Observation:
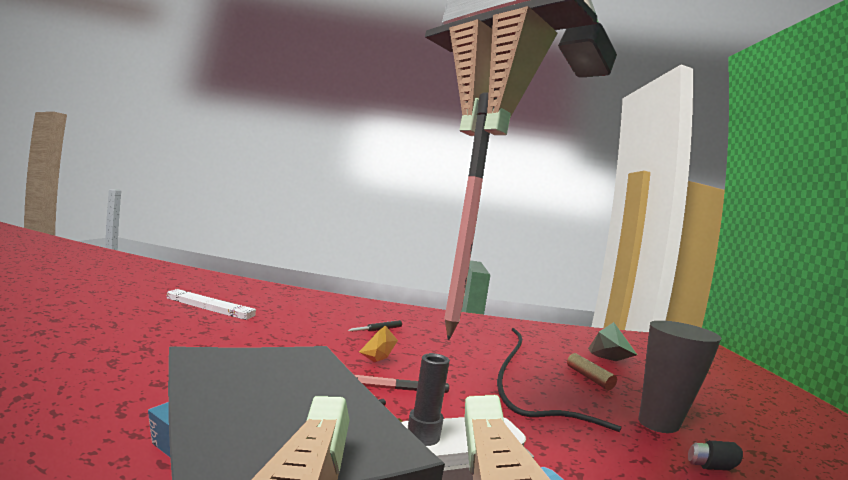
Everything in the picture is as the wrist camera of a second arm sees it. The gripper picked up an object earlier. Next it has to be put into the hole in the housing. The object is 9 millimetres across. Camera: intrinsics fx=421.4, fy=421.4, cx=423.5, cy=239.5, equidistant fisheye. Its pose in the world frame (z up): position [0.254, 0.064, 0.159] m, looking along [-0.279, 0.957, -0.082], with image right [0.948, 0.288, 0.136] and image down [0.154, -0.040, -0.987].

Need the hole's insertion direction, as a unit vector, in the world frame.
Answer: [0.00, 0.00, -1.00]

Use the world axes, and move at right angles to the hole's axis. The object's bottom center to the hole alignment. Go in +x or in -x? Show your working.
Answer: Move right ≈ -4.9 mm, along [0.98, 0.20, 0.00]
Move away from the camera ≈ -5.4 mm, along [-0.20, 0.98, 0.00]
x: -4.9 × 0.98 + -5.4 × -0.2 = -3.7 mm
Answer: -x

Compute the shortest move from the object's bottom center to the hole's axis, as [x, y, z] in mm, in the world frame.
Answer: [-3.7, -6.3, 0.0]

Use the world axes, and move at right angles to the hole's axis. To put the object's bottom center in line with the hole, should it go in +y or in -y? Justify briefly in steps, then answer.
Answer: Move right ≈ -4.9 mm, along [0.98, 0.20, 0.00]
Move away from the camera ≈ -5.4 mm, along [-0.20, 0.98, 0.00]
y: -4.9 × 0.2 + -5.4 × 0.98 = -6.3 mm
Answer: -y

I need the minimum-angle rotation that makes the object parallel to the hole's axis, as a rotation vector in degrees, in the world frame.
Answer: [7, 0, 0]

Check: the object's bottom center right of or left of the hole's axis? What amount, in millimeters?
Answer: Right, 4.9 mm

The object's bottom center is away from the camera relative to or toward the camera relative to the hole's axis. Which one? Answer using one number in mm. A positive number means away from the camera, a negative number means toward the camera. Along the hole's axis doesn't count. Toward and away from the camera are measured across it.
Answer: 5.4

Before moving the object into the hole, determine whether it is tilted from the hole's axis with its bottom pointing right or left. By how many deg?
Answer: Left, 1 degree

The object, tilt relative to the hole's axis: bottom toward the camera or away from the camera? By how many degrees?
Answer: Toward, 7 degrees

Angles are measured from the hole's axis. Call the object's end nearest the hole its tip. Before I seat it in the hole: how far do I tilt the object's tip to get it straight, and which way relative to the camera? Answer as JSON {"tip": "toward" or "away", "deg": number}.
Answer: {"tip": "away", "deg": 7}

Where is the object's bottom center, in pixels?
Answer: (448, 340)

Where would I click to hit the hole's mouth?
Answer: (435, 358)

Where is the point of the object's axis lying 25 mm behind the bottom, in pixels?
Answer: (456, 292)

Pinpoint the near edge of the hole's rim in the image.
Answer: (435, 361)

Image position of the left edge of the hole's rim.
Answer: (426, 356)

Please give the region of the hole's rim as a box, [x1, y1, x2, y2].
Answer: [426, 354, 445, 361]

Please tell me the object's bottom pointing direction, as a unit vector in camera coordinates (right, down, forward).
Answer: [-0.17, 0.99, -0.03]

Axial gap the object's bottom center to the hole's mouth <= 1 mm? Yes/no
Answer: No

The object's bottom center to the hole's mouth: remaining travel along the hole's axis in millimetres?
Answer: 8.7 mm

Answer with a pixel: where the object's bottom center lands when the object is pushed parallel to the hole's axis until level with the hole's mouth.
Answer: (445, 355)

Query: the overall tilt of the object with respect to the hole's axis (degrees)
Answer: 7 degrees
